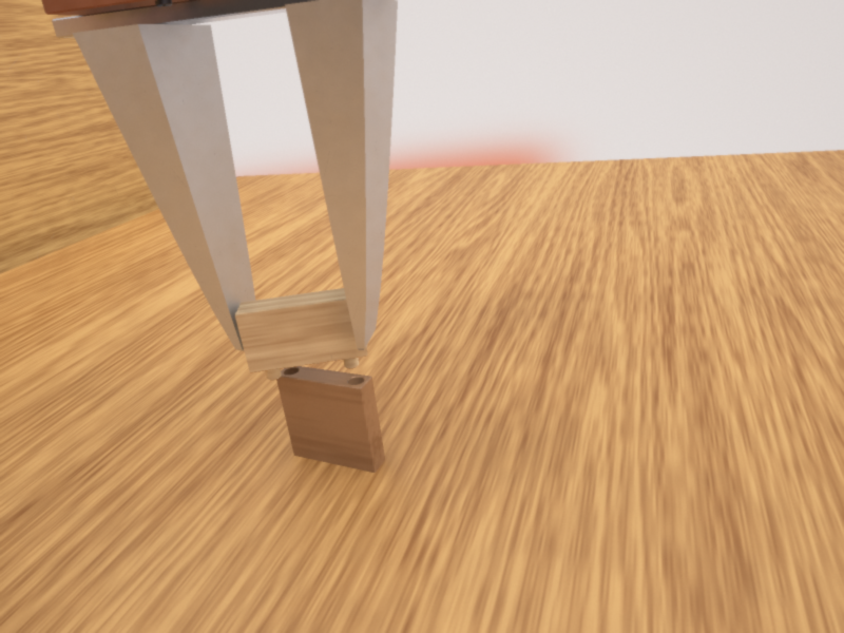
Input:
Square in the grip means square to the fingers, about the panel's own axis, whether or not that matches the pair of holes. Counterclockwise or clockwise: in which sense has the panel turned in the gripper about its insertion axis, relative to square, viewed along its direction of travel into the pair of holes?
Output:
Counterclockwise
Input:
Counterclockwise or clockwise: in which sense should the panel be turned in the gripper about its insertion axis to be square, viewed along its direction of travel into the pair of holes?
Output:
Clockwise
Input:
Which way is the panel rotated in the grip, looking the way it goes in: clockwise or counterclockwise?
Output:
counterclockwise
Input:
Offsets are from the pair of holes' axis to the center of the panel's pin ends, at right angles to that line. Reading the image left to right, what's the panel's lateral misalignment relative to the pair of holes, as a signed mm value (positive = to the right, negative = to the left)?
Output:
-3.5 mm
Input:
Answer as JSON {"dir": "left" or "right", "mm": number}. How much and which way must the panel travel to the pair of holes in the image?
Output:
{"dir": "right", "mm": 3.5}
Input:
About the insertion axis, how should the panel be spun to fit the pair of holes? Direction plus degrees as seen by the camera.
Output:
CW 30°
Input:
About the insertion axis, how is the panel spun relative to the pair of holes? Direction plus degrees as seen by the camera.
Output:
CCW 30°
